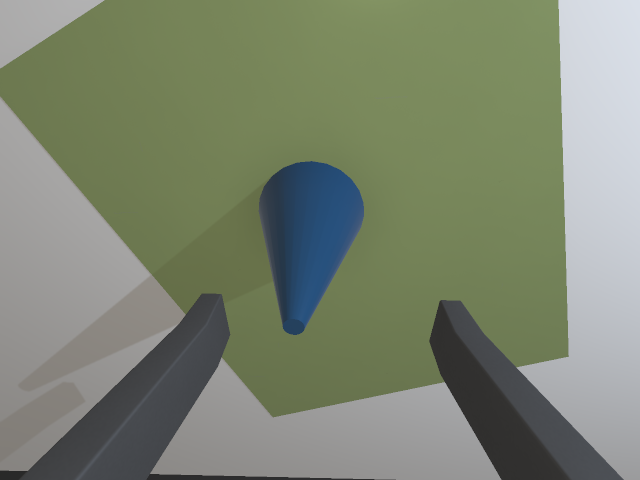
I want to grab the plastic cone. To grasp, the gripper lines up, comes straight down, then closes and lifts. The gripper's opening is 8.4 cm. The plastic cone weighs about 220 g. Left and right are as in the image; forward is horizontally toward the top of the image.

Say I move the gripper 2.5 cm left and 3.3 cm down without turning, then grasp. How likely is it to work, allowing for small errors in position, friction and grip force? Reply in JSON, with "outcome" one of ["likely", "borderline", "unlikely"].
{"outcome": "borderline"}

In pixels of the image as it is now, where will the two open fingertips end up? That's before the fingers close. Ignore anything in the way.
[197, 266] and [363, 270]

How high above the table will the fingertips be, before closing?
9.5 cm

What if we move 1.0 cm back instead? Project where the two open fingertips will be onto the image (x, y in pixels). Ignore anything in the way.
[230, 333] and [429, 339]

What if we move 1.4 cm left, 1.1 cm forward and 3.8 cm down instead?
[219, 243] and [388, 247]
